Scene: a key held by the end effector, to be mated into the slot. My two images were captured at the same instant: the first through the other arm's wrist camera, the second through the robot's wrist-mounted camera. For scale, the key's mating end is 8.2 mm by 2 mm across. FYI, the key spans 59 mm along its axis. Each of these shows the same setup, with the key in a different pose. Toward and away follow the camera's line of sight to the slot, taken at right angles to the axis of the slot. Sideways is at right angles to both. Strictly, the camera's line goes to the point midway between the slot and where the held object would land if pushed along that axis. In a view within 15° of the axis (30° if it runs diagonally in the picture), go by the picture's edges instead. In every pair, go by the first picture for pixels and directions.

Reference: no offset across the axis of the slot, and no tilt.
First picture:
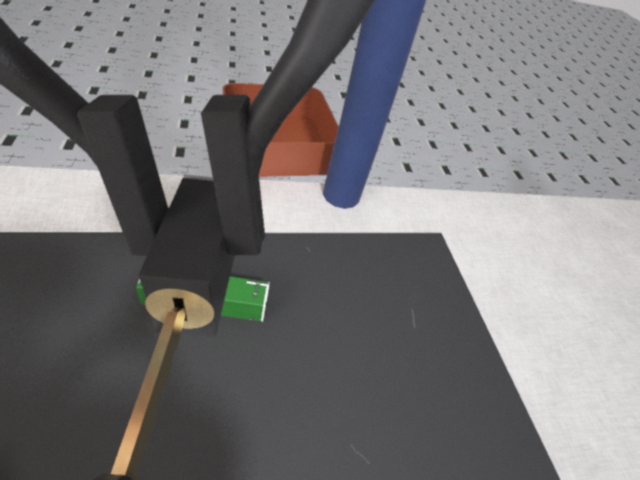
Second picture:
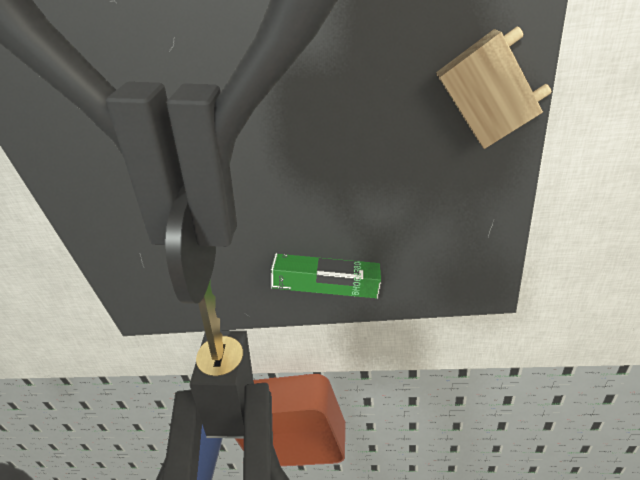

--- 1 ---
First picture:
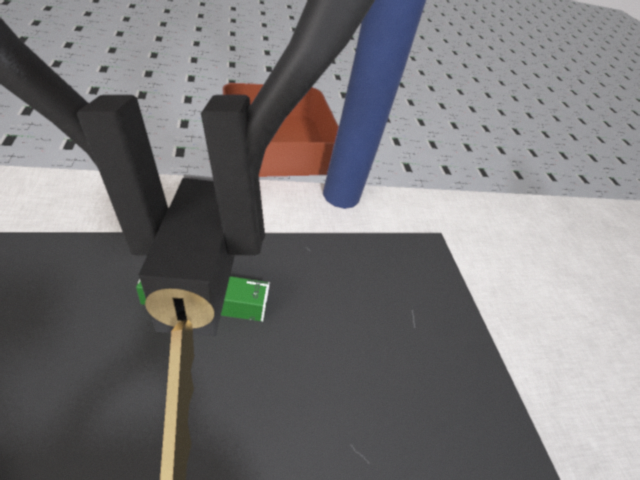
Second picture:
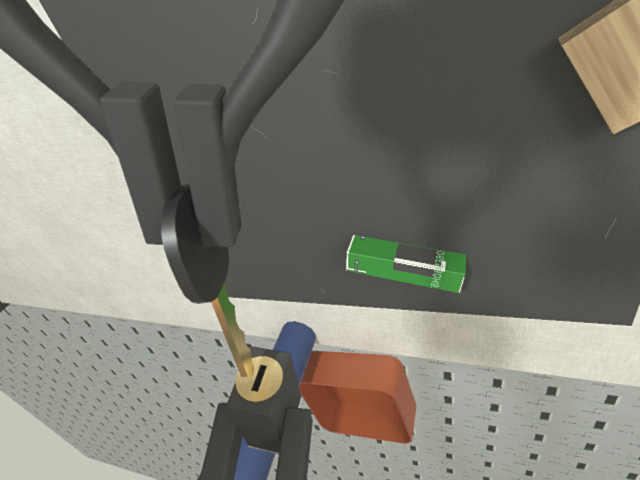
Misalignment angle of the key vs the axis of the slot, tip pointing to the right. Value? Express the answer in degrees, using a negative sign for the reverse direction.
-13
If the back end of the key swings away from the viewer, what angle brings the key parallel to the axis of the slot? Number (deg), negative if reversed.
-10
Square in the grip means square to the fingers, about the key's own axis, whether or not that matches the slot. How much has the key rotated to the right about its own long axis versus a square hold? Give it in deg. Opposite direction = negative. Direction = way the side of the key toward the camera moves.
2
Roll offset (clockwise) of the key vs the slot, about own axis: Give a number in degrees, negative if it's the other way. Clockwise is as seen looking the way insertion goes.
-13
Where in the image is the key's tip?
[185, 322]
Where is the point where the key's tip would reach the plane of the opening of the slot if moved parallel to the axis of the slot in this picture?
[189, 309]

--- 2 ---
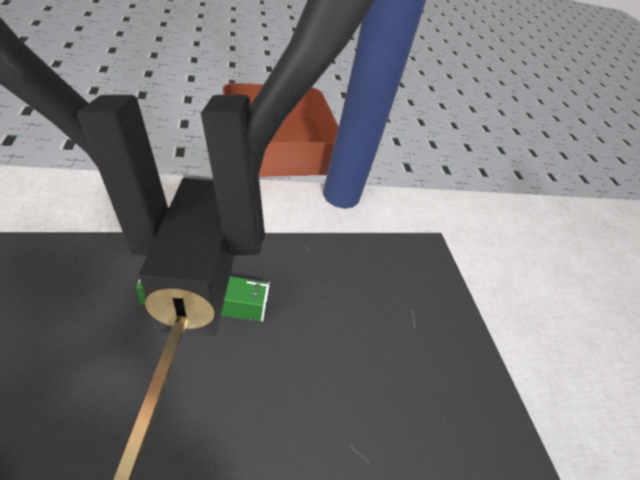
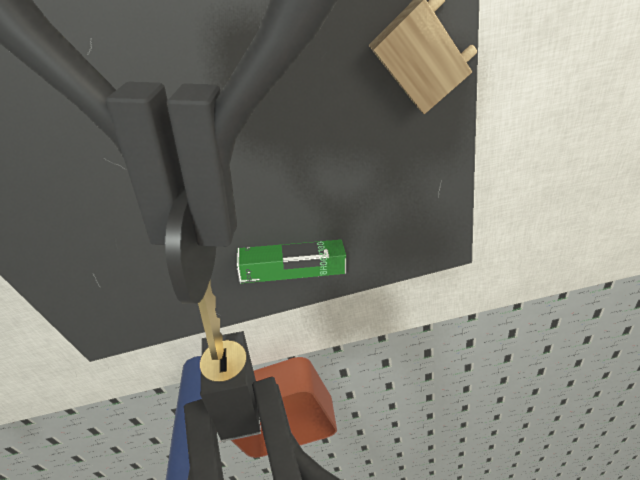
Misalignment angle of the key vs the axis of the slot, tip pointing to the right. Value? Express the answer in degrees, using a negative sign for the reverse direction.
3
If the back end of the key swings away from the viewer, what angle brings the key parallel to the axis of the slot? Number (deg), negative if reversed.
-3
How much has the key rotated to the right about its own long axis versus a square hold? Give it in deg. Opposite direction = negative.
0
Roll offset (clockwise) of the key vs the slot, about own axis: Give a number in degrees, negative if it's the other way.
12
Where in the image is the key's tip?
[182, 319]
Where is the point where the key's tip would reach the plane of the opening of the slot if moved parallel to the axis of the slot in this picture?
[184, 313]

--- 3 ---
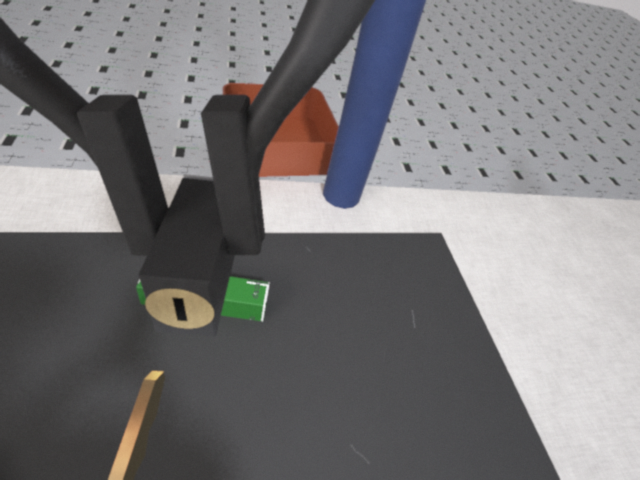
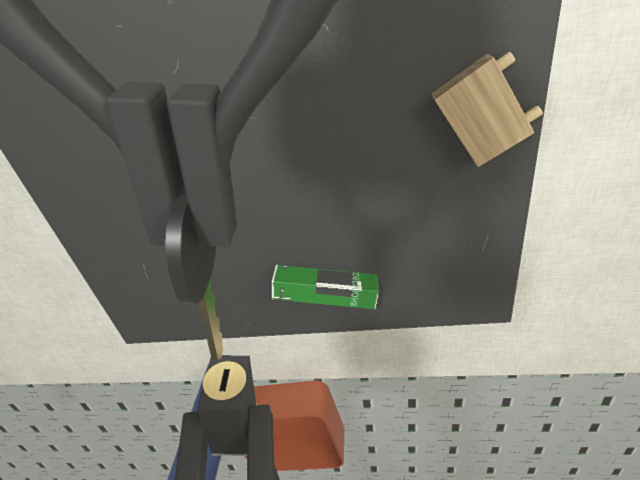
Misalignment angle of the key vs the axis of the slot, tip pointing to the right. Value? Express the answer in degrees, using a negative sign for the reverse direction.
0
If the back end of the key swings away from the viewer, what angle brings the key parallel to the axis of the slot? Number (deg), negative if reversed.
0
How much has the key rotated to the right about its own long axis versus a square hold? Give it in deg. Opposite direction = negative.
0
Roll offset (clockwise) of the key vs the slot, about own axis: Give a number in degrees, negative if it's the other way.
0
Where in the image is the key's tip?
[158, 374]
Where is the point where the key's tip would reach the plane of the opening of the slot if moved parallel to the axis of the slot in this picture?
[180, 309]

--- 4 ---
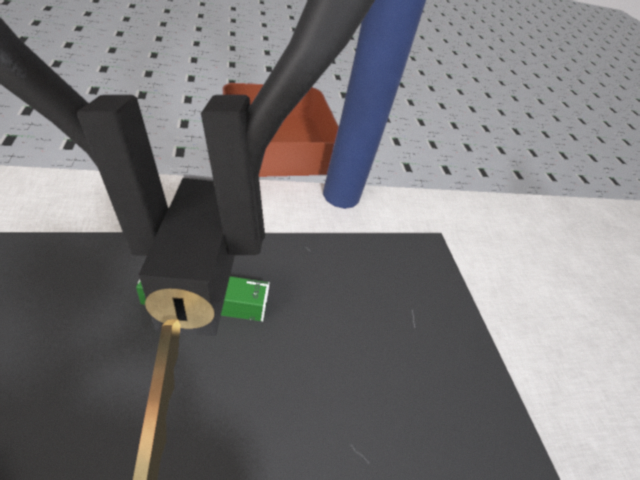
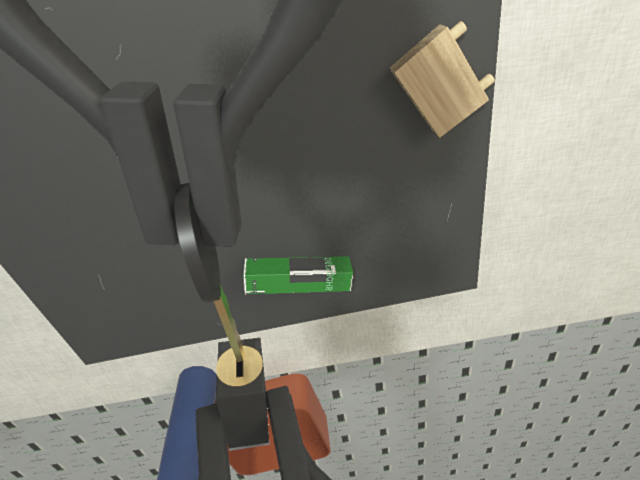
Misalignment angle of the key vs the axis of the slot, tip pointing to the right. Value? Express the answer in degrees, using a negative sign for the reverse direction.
-7
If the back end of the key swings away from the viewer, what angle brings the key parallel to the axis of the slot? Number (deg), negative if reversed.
0
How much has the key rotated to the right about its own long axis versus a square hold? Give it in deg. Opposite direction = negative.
-14
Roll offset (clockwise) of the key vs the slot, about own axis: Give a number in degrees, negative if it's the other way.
-5
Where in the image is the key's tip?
[174, 322]
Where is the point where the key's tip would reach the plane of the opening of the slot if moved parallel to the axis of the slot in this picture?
[177, 313]

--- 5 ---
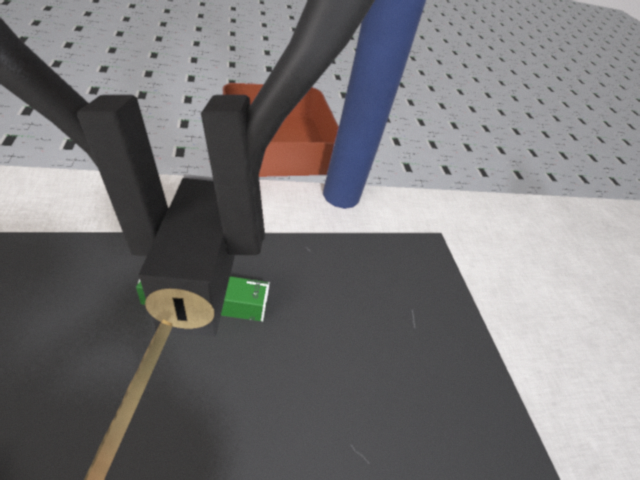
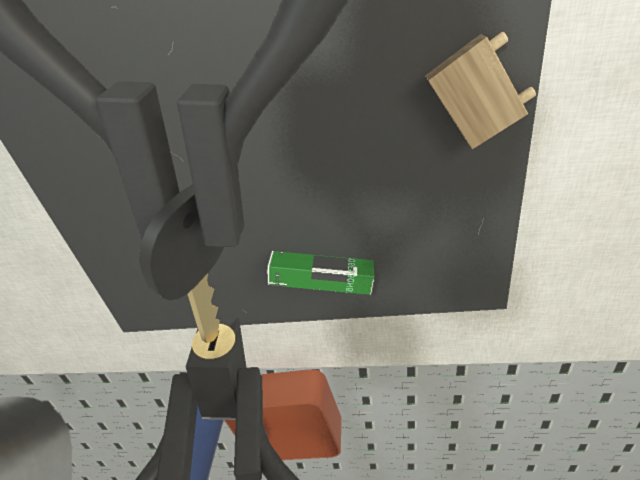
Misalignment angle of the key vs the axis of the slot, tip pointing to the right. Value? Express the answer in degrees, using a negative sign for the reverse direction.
5
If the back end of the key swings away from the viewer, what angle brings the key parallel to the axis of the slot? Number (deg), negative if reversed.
7
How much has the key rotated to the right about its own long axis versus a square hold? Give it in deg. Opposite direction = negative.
25
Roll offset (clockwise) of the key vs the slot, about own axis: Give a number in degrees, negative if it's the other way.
25
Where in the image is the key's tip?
[165, 324]
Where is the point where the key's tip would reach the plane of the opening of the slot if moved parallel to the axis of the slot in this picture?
[173, 302]
